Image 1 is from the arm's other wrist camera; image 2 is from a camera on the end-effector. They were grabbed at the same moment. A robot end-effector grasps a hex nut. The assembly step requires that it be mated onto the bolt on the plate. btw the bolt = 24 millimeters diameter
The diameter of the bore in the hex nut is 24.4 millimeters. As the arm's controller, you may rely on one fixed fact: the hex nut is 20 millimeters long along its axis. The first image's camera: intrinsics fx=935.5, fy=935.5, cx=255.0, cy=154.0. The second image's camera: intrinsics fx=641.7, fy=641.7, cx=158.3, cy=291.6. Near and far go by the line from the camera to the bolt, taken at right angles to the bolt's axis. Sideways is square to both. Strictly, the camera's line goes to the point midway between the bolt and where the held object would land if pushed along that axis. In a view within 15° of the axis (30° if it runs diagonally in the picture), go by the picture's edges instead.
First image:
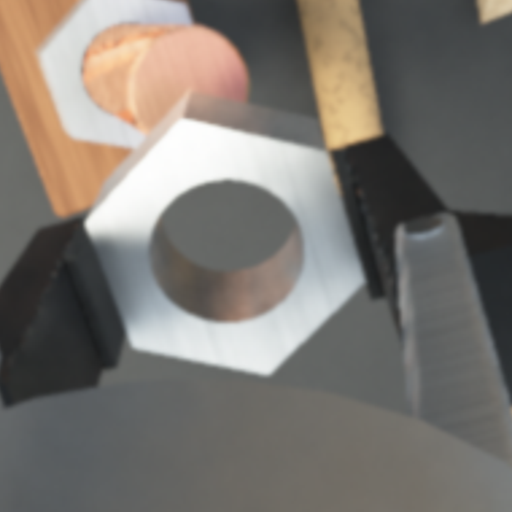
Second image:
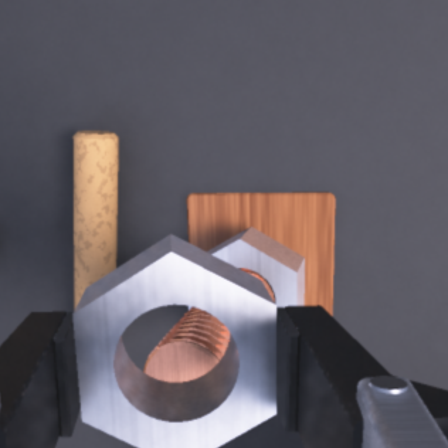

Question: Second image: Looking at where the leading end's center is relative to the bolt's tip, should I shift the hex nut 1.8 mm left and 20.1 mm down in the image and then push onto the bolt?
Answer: No. Swing the hex nut's back end 18 deg left and 4 deg down in the image, pivoting on its leading end. Then make that move, and guide it straight on.
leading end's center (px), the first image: [228, 207]
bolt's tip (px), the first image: [190, 89]
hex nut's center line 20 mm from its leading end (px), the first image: [226, 251]
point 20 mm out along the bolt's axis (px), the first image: [219, 98]
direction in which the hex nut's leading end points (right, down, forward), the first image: [-0.01, -0.29, 0.96]
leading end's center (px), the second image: [175, 331]
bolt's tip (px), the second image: [184, 384]
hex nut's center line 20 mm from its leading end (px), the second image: [176, 364]
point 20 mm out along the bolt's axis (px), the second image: [158, 423]
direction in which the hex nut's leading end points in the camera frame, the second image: [0.02, -0.25, 0.97]
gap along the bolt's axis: 13.8 mm
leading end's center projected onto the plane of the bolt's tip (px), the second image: [192, 311]
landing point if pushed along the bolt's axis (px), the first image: [209, 194]
